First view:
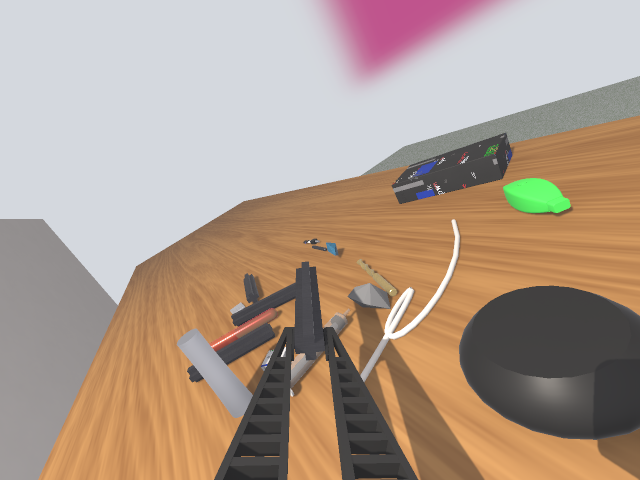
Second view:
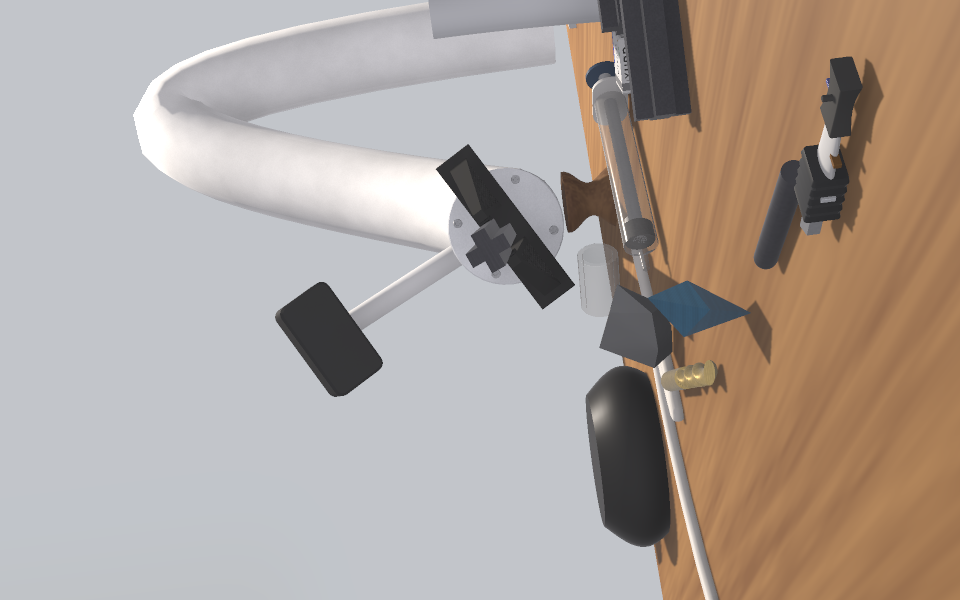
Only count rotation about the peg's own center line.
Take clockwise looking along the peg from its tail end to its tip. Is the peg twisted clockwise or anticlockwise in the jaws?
Anticlockwise

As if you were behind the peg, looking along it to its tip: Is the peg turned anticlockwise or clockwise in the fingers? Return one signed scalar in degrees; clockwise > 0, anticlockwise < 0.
-8
